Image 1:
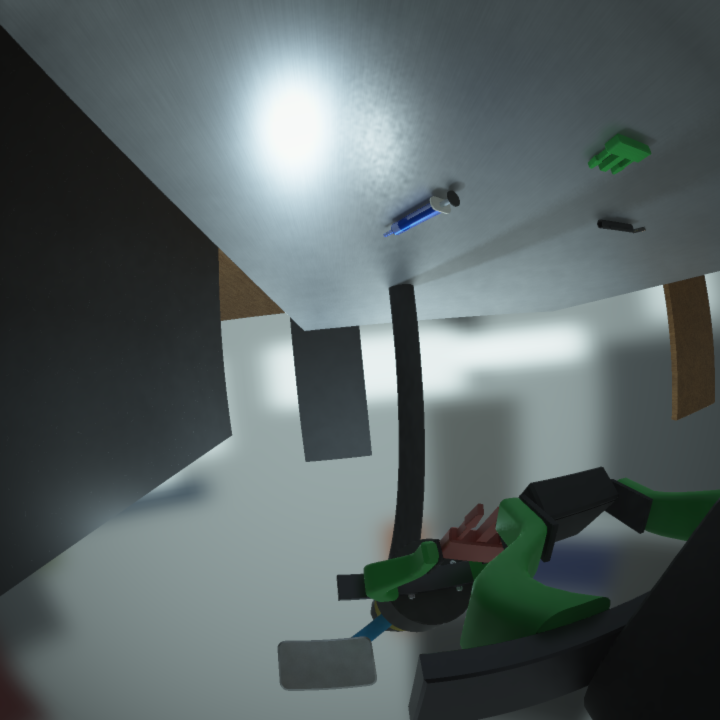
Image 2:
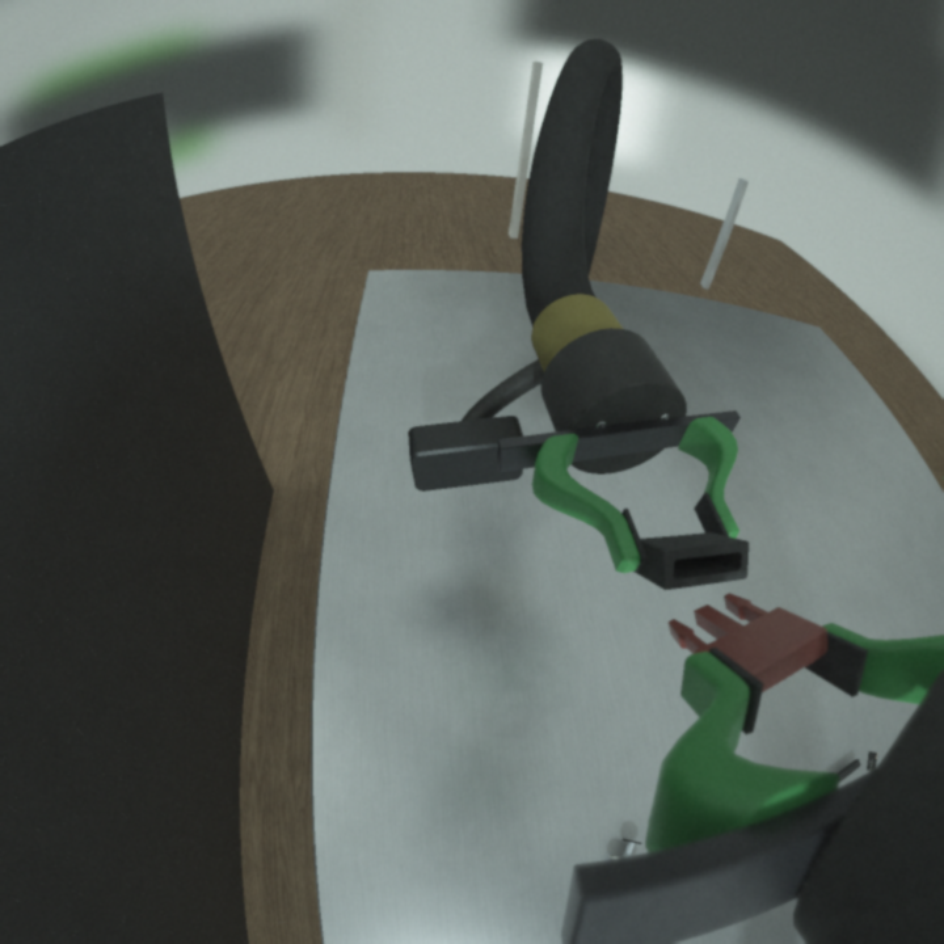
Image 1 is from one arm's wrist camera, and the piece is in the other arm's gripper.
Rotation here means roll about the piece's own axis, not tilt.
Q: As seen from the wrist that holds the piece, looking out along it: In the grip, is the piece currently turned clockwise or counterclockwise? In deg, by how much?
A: Counterclockwise, 17°
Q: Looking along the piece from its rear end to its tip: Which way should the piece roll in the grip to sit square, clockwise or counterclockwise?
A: Clockwise
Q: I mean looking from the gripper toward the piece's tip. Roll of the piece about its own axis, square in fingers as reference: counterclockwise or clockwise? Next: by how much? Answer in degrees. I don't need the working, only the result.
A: Counterclockwise, 17°
